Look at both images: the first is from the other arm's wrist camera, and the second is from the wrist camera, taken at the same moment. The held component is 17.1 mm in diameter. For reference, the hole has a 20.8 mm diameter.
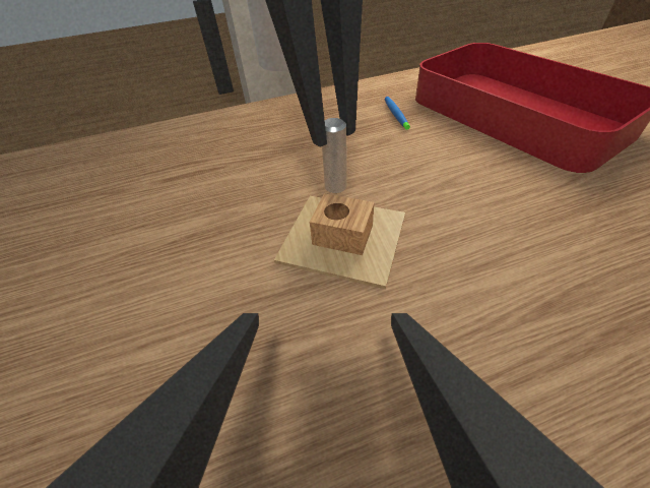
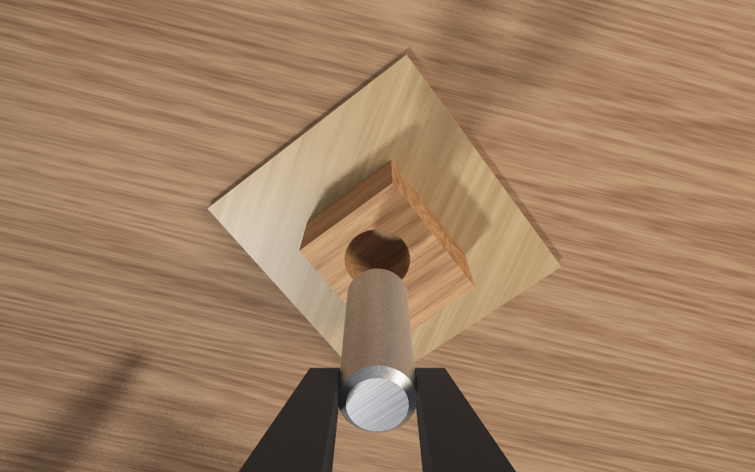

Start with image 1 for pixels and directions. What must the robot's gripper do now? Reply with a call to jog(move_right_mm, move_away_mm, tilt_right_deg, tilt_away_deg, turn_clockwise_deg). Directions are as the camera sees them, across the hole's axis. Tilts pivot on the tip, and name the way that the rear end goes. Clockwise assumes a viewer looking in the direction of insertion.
jog(0.0, 0.0, 0, 0, 0)
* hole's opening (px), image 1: (336, 211)
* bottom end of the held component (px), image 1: (335, 188)
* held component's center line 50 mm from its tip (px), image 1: (333, 127)
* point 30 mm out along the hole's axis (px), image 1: (335, 181)
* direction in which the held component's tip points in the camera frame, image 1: [0.05, 0.68, 0.73]
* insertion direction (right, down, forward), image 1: [0.05, 0.68, 0.73]
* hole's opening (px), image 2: (377, 260)
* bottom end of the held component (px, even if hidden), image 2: (377, 293)
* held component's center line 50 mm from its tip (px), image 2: (377, 395)
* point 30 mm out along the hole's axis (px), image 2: (377, 303)
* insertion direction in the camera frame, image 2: [0.00, -0.35, 0.93]
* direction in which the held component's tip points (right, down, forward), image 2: [0.00, -0.35, 0.93]
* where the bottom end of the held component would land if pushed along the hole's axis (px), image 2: (377, 260)
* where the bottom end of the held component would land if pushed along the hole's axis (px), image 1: (336, 211)
